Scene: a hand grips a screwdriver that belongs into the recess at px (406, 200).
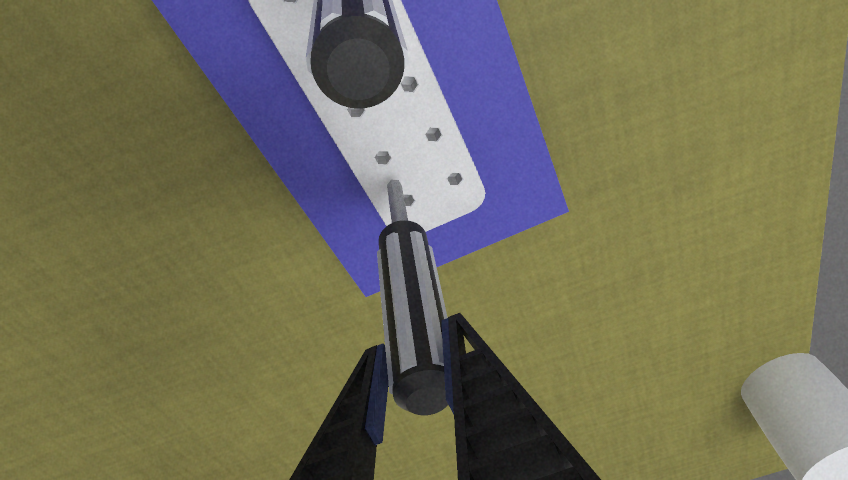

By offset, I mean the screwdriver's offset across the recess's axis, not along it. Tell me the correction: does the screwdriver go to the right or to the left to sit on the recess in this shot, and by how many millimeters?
To the right, 4.1 millimeters
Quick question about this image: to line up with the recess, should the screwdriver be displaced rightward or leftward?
It should be displaced rightward.
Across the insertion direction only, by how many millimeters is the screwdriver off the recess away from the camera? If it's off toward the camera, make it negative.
-11.1 mm
